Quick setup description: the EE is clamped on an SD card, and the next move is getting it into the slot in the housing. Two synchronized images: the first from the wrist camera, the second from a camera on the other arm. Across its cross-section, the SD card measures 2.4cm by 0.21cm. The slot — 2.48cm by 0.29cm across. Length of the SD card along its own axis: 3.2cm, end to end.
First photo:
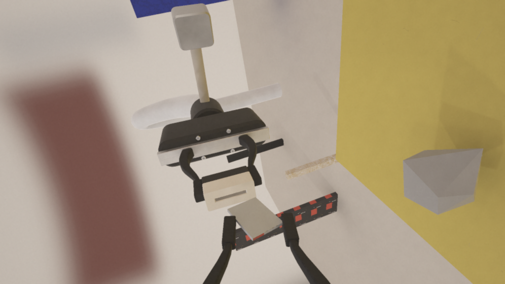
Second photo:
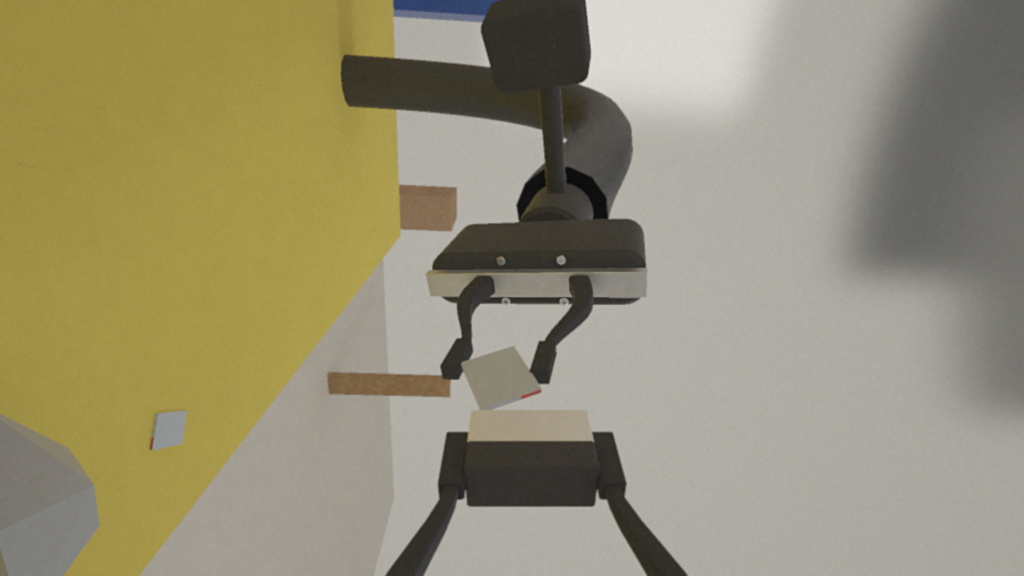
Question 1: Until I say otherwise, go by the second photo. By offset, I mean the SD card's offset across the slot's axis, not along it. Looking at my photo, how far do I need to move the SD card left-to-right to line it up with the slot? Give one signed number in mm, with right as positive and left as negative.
+5.8 mm

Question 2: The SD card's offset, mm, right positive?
-5.8 mm

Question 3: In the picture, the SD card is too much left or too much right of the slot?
Too much left

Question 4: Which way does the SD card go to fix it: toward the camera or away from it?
Away from the camera, 1.5 mm.

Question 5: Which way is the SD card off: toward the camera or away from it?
Toward the camera, 1.5 mm.

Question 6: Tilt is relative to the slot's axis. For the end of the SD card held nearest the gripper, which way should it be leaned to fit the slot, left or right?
right
